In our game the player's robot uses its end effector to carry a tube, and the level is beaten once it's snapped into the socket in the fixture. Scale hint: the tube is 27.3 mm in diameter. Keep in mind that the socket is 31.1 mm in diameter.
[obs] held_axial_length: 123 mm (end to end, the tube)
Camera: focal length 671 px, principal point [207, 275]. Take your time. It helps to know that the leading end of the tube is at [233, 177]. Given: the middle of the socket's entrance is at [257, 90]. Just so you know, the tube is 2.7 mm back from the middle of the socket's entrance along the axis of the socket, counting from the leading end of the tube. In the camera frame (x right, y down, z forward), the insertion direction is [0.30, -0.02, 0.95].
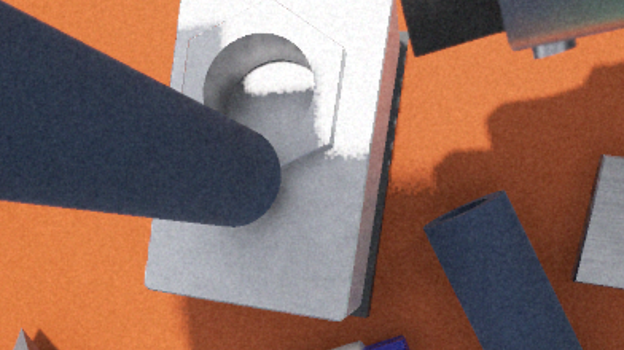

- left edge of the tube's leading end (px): [188, 179]
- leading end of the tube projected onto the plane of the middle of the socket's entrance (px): [235, 178]

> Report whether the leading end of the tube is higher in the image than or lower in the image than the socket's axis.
lower
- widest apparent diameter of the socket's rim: 117 px
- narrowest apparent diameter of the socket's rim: 107 px
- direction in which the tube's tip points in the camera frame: [0.40, -0.02, 0.92]

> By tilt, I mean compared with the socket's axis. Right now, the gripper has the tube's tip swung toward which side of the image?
Right

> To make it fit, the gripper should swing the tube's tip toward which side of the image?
Left
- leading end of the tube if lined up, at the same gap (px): [254, 87]
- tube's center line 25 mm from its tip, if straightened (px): [205, 164]
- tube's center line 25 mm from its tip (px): [194, 165]
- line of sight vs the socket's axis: 19°
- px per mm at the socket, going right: 3.6
